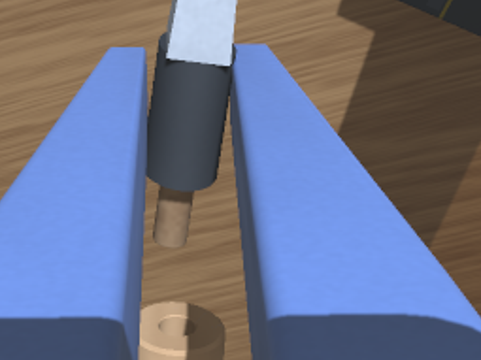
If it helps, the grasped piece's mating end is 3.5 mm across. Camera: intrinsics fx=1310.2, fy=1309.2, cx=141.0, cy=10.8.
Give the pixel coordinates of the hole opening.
(177, 325)

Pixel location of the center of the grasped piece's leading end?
(169, 239)

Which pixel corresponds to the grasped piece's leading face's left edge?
(152, 237)

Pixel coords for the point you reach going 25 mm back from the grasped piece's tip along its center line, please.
(202, 9)

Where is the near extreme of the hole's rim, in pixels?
(176, 335)

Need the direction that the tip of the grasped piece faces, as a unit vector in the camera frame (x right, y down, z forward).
[-0.12, 0.94, 0.31]

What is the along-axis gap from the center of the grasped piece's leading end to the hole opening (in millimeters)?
9 mm

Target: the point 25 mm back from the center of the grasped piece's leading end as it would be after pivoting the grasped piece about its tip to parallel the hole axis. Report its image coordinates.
(181, 7)

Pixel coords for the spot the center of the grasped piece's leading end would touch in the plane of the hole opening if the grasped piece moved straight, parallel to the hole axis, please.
(165, 317)

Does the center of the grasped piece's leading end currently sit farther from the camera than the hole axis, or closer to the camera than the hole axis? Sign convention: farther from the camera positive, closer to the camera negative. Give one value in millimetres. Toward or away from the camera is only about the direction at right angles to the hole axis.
1

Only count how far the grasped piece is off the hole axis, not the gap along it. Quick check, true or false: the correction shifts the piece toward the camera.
True

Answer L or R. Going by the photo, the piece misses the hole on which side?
L

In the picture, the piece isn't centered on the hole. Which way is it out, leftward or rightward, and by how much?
Leftward, 1 mm

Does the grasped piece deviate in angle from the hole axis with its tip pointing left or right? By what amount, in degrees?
Left, 5°

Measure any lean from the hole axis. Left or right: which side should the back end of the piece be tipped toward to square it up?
Left
